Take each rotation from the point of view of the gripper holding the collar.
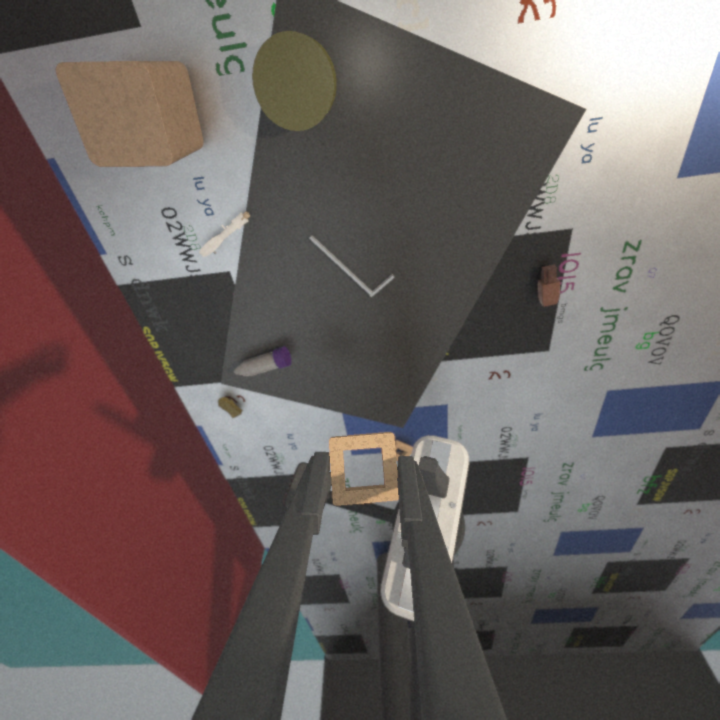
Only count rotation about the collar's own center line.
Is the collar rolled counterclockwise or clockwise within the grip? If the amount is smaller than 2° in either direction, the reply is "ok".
Counterclockwise
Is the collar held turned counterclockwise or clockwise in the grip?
Counterclockwise
